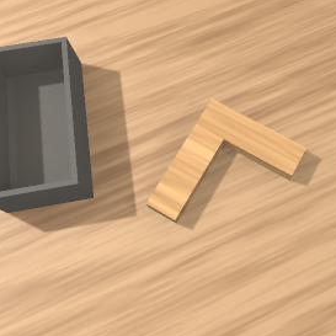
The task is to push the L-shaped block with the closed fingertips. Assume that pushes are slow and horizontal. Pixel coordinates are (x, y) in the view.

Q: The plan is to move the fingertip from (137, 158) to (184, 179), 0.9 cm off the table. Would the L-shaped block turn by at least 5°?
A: Yes.
